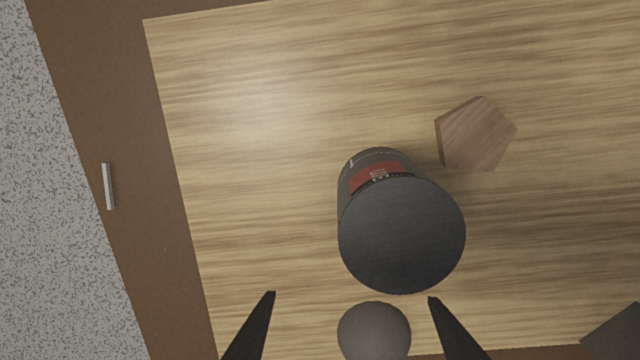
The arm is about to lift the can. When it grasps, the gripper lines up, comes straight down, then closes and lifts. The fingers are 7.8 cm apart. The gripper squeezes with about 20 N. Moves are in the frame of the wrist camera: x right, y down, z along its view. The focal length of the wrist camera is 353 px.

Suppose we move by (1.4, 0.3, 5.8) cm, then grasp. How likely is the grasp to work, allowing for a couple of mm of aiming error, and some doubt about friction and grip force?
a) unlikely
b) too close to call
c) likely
a

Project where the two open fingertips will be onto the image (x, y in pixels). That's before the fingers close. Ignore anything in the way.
(307, 270) and (422, 274)

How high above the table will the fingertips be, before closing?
8.4 cm
